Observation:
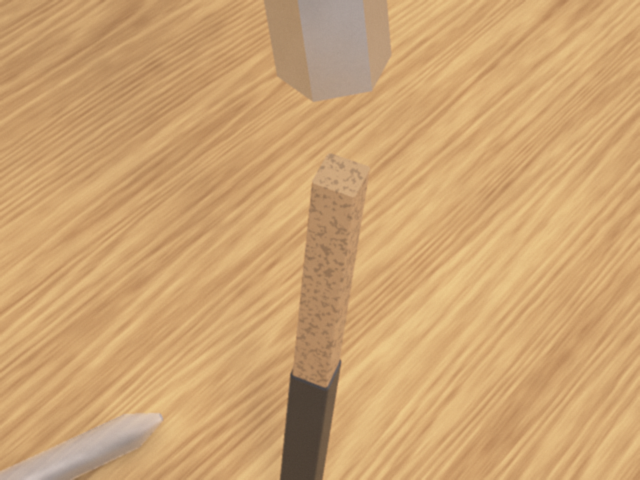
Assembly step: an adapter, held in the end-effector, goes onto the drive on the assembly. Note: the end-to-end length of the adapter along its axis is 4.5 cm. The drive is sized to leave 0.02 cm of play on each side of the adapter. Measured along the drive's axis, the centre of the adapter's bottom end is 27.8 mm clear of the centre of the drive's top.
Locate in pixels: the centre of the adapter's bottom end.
(334, 67)
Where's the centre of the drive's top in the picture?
(341, 174)
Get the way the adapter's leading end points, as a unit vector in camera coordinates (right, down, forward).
[0.11, 0.69, 0.71]
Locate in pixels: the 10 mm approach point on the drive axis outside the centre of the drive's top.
(345, 140)
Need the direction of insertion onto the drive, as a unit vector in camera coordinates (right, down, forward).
[-0.07, 0.64, 0.77]
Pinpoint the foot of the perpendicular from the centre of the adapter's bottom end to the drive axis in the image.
(354, 72)
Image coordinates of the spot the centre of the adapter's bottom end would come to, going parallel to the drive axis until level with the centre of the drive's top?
(323, 169)
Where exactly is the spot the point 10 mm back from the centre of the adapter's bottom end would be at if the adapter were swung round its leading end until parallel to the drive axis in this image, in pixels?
(339, 24)
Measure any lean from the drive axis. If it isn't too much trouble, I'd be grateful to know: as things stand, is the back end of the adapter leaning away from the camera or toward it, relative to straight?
Away
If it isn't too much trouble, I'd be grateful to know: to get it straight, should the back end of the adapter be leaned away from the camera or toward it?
Toward
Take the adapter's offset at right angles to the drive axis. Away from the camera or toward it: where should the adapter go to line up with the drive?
Toward it
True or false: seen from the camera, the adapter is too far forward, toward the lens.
False
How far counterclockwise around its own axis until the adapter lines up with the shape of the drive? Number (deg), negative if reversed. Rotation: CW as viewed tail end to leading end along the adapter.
-31
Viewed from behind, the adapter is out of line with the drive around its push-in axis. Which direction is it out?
Counterclockwise
